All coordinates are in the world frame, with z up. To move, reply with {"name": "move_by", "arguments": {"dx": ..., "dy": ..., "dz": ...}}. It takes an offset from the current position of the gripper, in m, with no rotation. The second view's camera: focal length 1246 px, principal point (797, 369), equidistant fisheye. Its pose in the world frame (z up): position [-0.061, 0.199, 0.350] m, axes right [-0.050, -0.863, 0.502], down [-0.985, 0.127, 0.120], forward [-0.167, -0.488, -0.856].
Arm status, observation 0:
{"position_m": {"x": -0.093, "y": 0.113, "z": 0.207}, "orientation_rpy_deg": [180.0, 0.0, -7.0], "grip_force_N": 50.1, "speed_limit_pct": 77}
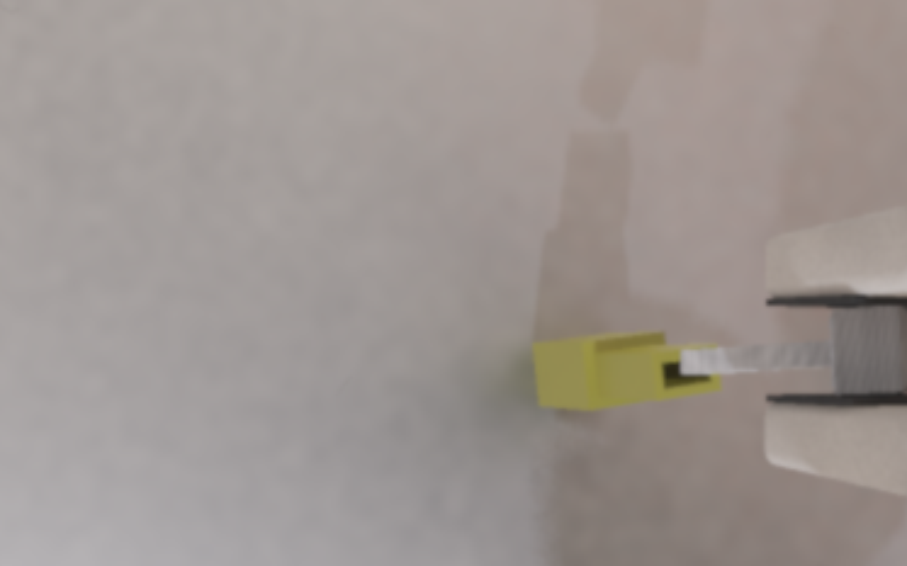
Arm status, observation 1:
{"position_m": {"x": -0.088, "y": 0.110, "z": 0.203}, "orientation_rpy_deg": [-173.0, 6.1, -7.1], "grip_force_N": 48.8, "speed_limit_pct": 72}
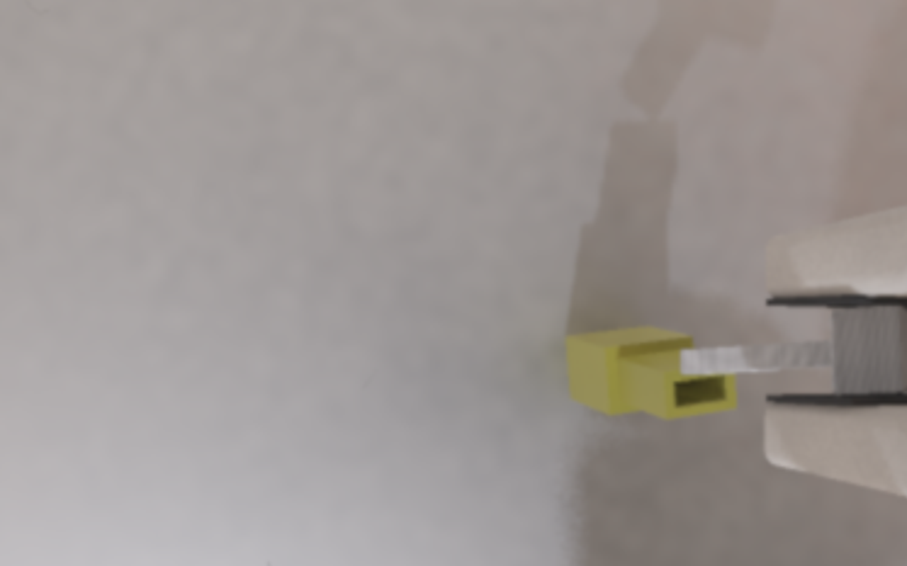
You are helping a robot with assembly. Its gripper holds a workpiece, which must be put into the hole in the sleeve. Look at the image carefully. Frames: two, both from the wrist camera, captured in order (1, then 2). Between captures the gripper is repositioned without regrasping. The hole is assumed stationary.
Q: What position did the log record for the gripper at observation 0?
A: {"x": -0.093, "y": 0.113, "z": 0.207}

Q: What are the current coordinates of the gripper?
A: {"x": -0.088, "y": 0.110, "z": 0.203}

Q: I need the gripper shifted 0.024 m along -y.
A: {"name": "move_by", "arguments": {"dx": 0.000, "dy": -0.024, "dz": 0.000}}
